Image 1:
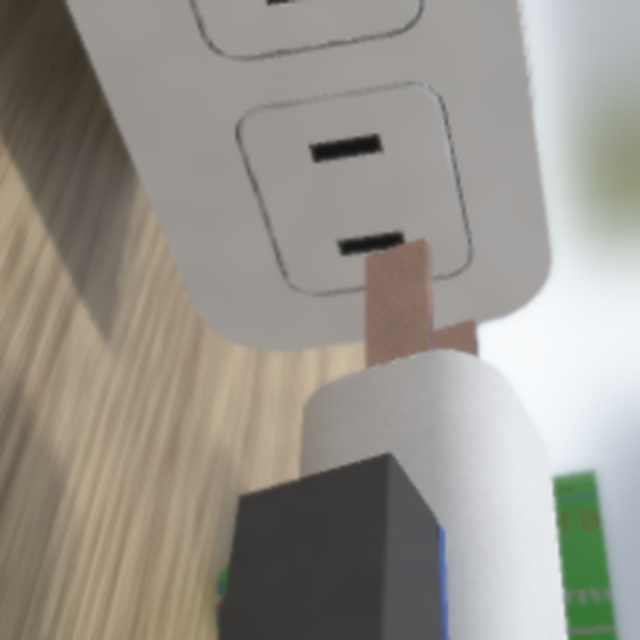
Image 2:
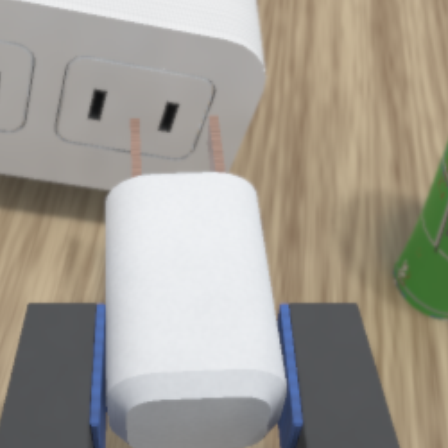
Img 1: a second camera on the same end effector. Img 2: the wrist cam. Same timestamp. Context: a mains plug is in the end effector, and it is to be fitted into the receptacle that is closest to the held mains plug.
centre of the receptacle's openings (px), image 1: [359, 197]
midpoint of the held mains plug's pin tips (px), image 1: [423, 290]
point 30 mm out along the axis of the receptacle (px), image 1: [356, 418]
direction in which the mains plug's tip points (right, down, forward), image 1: [0.00, -0.78, 0.63]
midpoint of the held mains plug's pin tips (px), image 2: [173, 129]
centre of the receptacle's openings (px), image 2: [133, 111]
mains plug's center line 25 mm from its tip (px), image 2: [183, 251]
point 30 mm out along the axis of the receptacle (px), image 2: [128, 246]
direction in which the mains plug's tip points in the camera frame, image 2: [-0.05, -0.76, 0.65]
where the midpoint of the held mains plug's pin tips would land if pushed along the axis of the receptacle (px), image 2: [173, 93]
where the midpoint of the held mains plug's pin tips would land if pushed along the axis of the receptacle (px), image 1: [421, 232]
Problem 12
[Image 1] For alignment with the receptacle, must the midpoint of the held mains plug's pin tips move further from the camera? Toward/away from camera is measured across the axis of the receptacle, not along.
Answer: no
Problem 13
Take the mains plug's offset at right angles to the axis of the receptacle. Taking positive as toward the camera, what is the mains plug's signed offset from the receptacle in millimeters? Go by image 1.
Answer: -4.8 mm
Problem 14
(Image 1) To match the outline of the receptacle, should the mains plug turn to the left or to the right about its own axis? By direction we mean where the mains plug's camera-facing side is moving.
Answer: right
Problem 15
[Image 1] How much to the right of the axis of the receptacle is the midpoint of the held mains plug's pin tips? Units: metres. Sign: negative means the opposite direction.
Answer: 0.0064
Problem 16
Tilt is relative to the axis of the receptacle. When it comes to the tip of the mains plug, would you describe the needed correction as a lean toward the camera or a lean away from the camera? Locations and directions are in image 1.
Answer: Away
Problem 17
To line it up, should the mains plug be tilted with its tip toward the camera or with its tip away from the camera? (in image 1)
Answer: Tilt it 3° with its tip away from the camera.
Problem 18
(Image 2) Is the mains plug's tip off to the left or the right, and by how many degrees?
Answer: The left, 3°
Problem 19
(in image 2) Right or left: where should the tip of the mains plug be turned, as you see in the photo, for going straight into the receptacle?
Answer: right
